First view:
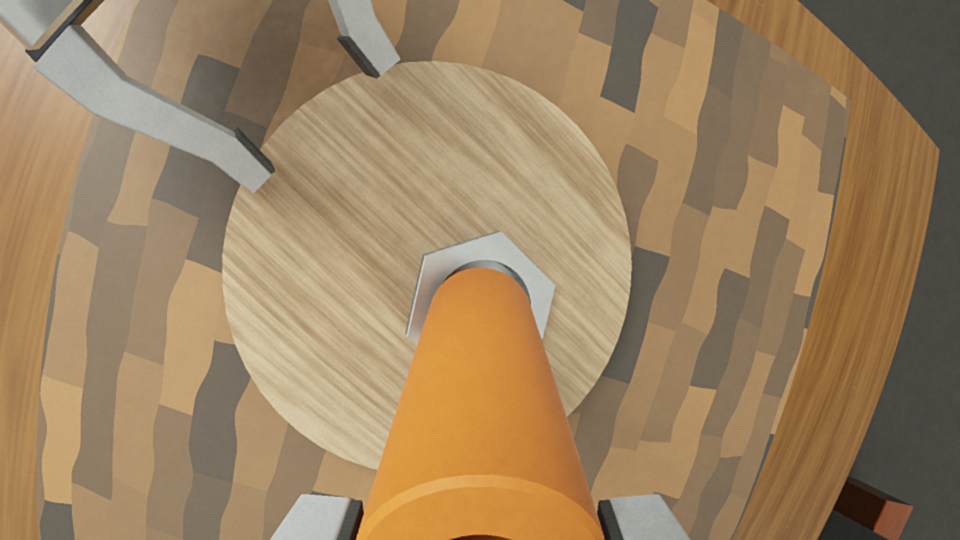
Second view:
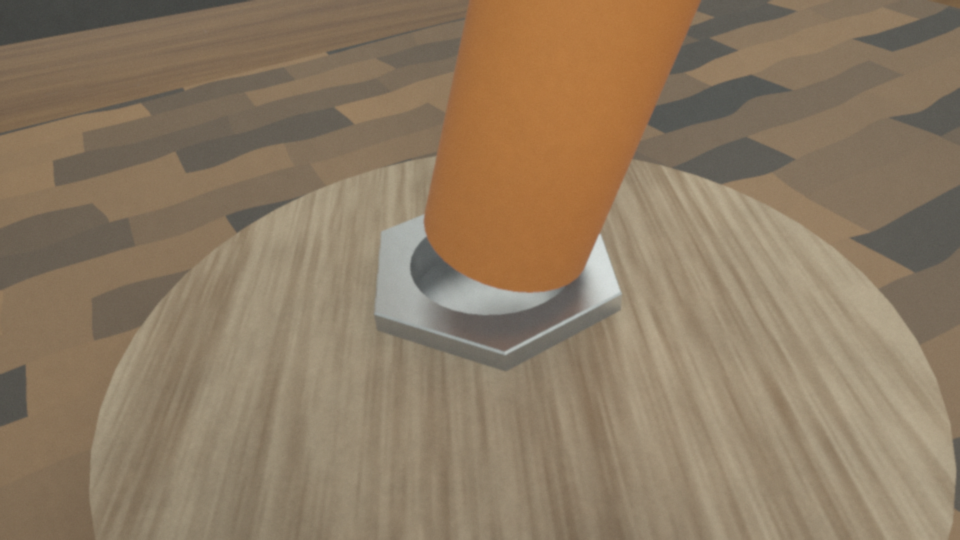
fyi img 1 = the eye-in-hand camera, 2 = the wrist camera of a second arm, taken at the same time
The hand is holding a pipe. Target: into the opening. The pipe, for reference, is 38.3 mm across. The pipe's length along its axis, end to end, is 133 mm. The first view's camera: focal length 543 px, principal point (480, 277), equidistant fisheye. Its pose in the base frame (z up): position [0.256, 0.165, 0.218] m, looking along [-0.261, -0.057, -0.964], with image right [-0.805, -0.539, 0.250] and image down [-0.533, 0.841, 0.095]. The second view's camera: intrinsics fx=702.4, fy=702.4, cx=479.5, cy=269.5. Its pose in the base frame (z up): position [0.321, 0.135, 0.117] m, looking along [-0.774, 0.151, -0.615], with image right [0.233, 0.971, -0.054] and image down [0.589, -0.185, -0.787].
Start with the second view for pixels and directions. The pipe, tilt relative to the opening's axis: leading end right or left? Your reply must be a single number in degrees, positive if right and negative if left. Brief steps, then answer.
Leading end at (507, 232)
30 mm back along its center line: (543, 117)
If it were straight, that would be at (502, 108)
The difference has a component of 40.4 px right
At about 5.04 px/mm, that's 40.4 / 5.04 = 8.0 mm
Its tail end leans asin(8.0 / 30) = 15° that way, so its leading end points left
Final answer: -15
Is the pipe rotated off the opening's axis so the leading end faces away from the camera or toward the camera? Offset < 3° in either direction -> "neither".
away
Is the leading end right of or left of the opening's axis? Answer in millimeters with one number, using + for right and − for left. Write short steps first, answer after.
Leading end at (507, 232), opening at (492, 259)
Gap along the axis ≈ 8.4 mm
Pushed straight in, it lands at (508, 261)
Its miss has a component of 15.6 px right
Scale that way ≈ 4.28 px/mm
Offset = 15.6 / 4.28 = 3.6 mm
Final answer: 3.6
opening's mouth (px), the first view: (483, 310)
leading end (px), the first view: (480, 318)
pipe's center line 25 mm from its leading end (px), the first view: (480, 340)
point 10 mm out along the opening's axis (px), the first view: (490, 314)
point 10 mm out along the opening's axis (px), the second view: (490, 224)
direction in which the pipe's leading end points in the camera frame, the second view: [-0.22, 0.72, 0.66]
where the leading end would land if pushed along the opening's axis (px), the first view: (475, 314)
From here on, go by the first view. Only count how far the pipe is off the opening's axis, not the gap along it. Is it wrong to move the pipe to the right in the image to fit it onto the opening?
No
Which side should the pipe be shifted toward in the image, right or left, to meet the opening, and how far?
Right, 3.5 mm
